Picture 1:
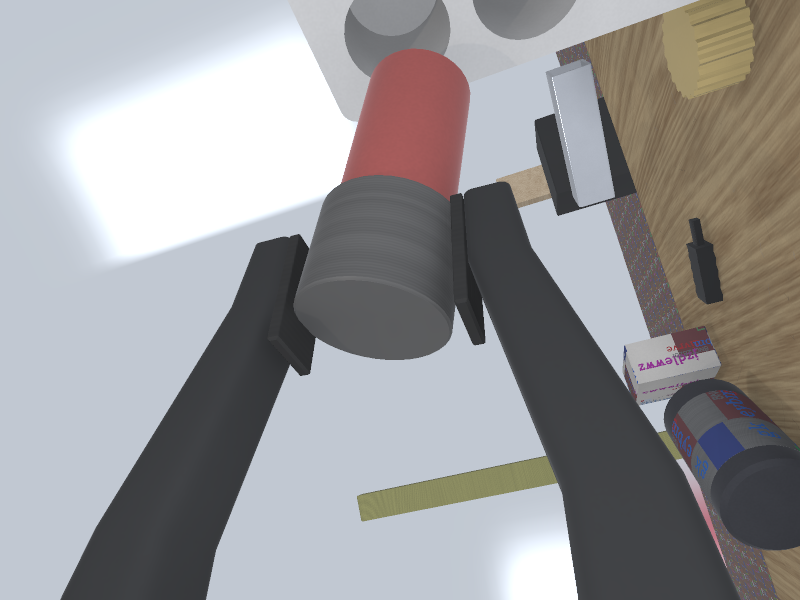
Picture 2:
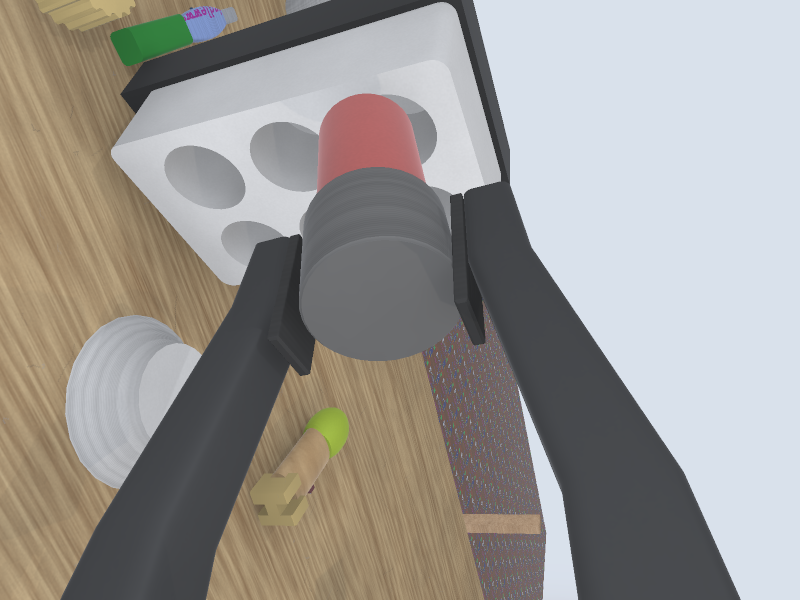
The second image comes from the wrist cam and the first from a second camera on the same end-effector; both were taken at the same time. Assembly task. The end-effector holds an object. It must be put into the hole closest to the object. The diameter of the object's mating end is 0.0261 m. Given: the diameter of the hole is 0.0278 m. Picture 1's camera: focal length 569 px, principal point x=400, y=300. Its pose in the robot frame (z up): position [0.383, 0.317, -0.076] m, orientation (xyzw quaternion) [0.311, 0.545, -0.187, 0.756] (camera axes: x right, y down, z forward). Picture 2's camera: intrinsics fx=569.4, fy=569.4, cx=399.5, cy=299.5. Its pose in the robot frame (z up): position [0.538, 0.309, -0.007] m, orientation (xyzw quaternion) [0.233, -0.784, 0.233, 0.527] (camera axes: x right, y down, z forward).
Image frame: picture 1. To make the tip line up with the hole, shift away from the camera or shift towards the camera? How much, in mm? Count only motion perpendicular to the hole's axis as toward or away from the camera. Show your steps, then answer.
Picture 1: tip at x=420, y=89, hole at x=397, y=33
Picture 2: tip at x=366, y=137, hole at x=391, y=135
Let g be the gap along the axis, d the offset away from picture 1's camera, and s the offset to the right in picture 1
s ≈ 3.8 mm
In picture 1 it looks 13.7 mm out along the axis: 0.39 g + 0.92 d - 0.03 s = 13.7
In picture 2 it looks 1.9 mm out along the axis: 0.6 g - 0.76 d + 0.27 s = 1.9
Solving: g = 13.3 mm, d = 9.4 mm
So: Towards, 9.4 mm

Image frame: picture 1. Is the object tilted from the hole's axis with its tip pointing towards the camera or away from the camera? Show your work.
Tip at x=420, y=89
50 mm back along its center line: x=388, y=242
If it were straight, that would be at x=440, y=212
The difference has a component of 27.5 px away from the camera
At about 3.73 px/mm, that's 27.5 / 3.73 = 7.4 mm
Its back end leans asin(7.4 / 50) = 9° that way, so its tip points towards the camera
So: Towards

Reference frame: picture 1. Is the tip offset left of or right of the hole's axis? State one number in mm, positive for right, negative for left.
+3.8

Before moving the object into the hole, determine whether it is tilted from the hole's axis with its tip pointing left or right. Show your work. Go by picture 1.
Tip at x=420, y=89
50 mm back along its center line: x=388, y=242
If it were straight, that would be at x=440, y=212
The difference has a component of 56.2 px left
At about 4.88 px/mm, that's 56.2 / 4.88 = 11.5 mm
Its back end leans asin(11.5 / 50) = 13° that way, so its tip points right
So: Right

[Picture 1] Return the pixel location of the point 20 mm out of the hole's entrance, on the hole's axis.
x=401, y=69

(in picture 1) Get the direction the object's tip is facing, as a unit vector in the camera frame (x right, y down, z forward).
[0.15, -0.84, 0.52]

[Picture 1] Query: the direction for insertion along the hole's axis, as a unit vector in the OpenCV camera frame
[-0.06, -0.74, 0.67]

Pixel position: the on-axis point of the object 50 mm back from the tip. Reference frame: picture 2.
x=377, y=242

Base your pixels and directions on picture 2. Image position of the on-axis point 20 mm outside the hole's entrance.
x=382, y=178

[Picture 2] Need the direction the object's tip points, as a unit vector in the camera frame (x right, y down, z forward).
[-0.09, -0.66, 0.74]

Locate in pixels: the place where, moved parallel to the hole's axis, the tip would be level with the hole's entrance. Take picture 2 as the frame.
x=373, y=109

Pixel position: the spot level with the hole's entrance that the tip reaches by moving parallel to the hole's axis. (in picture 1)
x=416, y=66

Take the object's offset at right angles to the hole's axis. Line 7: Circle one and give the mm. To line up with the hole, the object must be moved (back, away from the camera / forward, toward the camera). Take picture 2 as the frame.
Back, away from the camera, 7.4 mm

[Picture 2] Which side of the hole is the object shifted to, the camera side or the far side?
The camera side, 7.4 mm.
